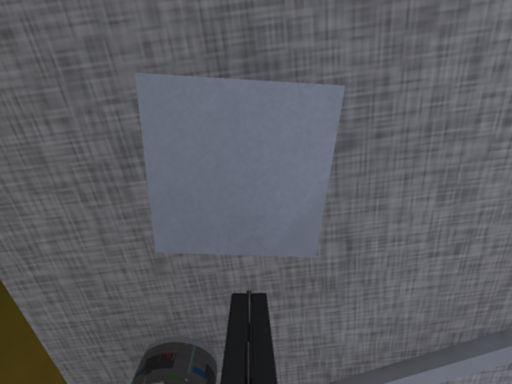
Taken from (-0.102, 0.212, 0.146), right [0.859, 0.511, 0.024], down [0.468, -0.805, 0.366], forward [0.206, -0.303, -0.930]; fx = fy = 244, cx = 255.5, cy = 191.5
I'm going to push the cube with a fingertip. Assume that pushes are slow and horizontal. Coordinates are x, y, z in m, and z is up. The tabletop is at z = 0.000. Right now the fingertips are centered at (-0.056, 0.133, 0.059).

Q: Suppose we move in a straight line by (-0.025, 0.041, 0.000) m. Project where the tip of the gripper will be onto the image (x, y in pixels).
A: (245, 211)

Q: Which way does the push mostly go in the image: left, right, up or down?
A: up

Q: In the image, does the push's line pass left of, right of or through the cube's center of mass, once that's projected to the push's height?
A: Through it

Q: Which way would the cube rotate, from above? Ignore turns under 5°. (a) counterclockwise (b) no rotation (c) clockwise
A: b
